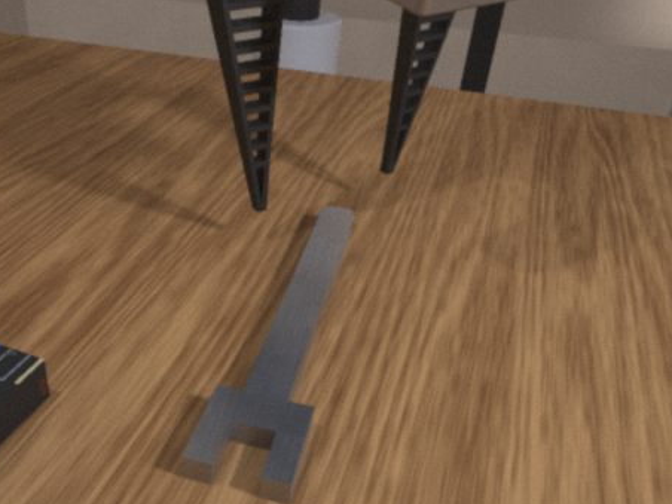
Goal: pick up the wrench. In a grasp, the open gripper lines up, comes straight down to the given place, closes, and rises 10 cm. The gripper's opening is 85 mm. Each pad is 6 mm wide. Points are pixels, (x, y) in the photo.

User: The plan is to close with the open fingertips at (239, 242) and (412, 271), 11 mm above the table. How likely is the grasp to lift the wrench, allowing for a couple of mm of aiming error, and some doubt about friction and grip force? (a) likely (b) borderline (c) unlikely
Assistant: b
